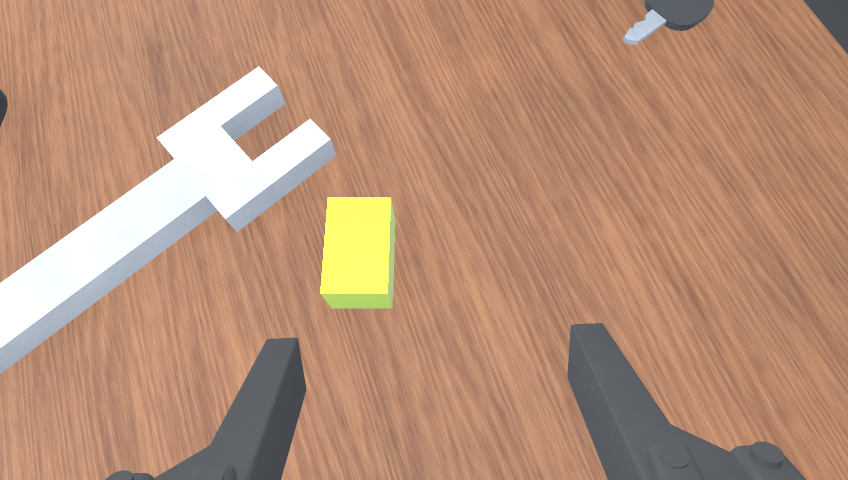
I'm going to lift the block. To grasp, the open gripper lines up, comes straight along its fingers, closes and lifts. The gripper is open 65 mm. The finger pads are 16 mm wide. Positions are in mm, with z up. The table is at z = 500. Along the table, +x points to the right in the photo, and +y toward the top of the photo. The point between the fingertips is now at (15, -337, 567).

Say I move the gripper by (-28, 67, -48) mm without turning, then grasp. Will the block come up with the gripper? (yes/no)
yes

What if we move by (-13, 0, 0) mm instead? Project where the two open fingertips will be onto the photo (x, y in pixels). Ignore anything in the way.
(250, 365) and (515, 352)
